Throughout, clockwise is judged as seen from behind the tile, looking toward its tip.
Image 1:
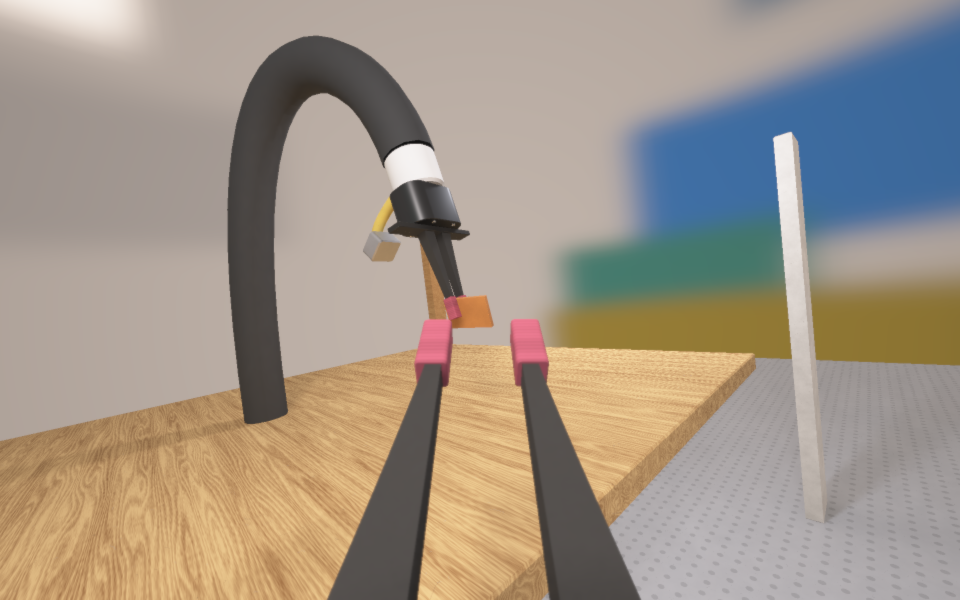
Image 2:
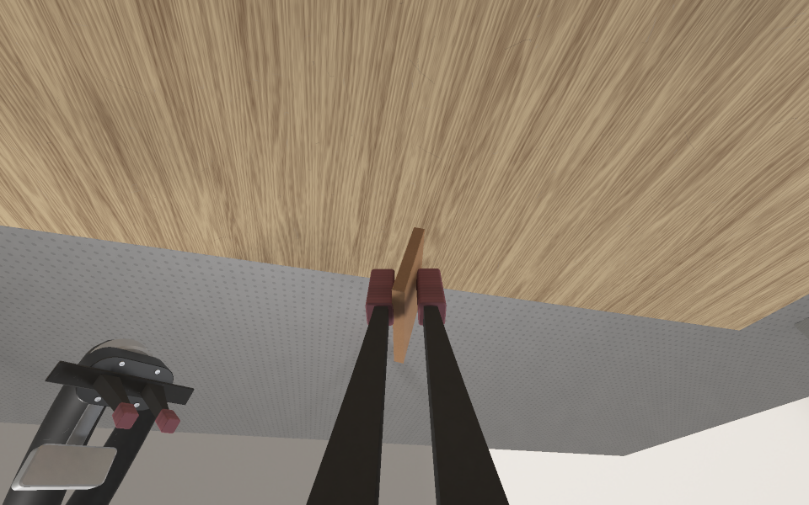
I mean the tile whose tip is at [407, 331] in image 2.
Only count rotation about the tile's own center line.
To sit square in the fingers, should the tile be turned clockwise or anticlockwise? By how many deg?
Anticlockwise, 14 deg

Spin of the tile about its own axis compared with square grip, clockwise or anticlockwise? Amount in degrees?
Clockwise, 14 deg

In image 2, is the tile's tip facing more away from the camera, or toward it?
Away
